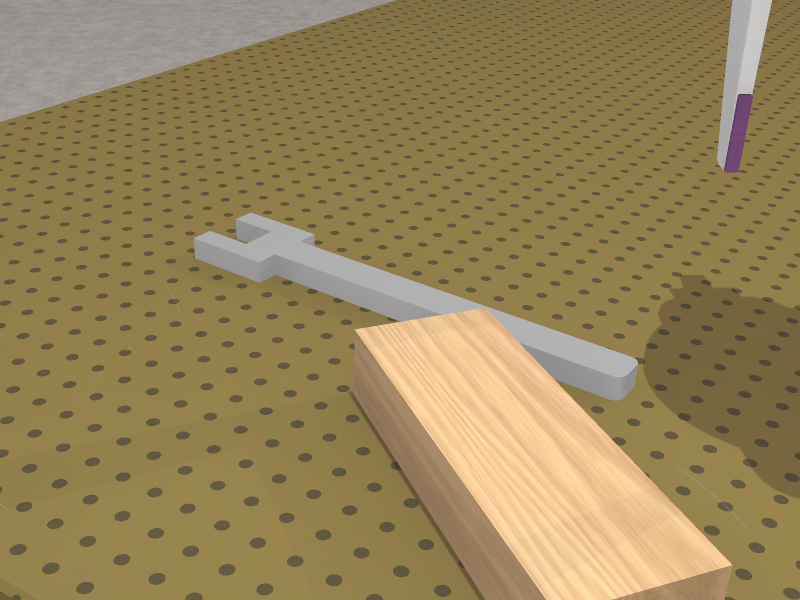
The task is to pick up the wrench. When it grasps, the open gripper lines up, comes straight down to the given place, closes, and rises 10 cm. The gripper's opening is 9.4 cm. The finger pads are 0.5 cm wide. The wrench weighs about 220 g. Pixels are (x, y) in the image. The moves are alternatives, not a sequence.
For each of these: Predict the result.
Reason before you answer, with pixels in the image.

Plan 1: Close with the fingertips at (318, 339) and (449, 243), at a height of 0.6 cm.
Way in: clear.
The fingers overlap it by 0.3 cm from their tips.
Width at the pads: 1.4 cm
Once gripped, the pads press on it about 5° from head-on.
Weight: about 220 g
Center of mass: (384, 292), 0.1 cm horizontally from the middle of where it's gripped
The pads can hold that.
Answer: It's held firmly, and lifts cleanly.

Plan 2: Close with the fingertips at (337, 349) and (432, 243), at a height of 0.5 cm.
Way in: clear.
The fingers overlap it by 0.4 cm from their tips.
Width at the pads: 1.6 cm
Once gripped, the pads press on it about 15° from head-on.
Weight: about 220 g
Center of mass: (384, 292), 0.2 cm horizontally from the middle of where it's gripped
The pads can hold that.
Answer: It's held firmly, and lifts cleanly.

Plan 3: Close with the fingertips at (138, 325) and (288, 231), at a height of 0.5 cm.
Way in: clear.
The fingers overlap it by 0.4 cm from their tips.
Width at the pads: 3.3 cm
Once gripped, the pads press on it head-on.
Weight: about 220 g
Center of mass: (384, 292), 6.2 cm horizontally from the middle of where it's gripped
The pads can hold that.
Answer: It's held firmly, and lifts cleanly.

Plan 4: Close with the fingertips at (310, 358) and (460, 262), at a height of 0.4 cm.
Way in: clear.
The fingers overlap it by 0.5 cm from their tips.
Width at the pads: 1.4 cm
Once gripped, the pads press on it head-on.
Weight: about 220 g
Center of mass: (384, 292), 0.7 cm horizontally from the middle of where it's gripped
The pads can hold that.
Answer: It's held firmly, and lifts cleanly.

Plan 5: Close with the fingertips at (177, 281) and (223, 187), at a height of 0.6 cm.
Way in: clear.
The fingers overlap it by 0.3 cm from their tips.
They only catch its edge, so the first finger pushes it aside.
Answer: A finger catches its edge, and pushes it aside.

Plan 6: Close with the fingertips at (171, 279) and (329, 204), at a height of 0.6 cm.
Way in: clear.
The fingers overlap it by 0.3 cm from their tips.
Width at the pads: 3.2 cm
Once gripped, the pads press on it head-on.
Weight: about 220 g
Center of mass: (384, 292), 6.7 cm horizontally from the middle of where it's gripped
The pads can hold that.
Answer: It's held firmly, and lifts cleanly.
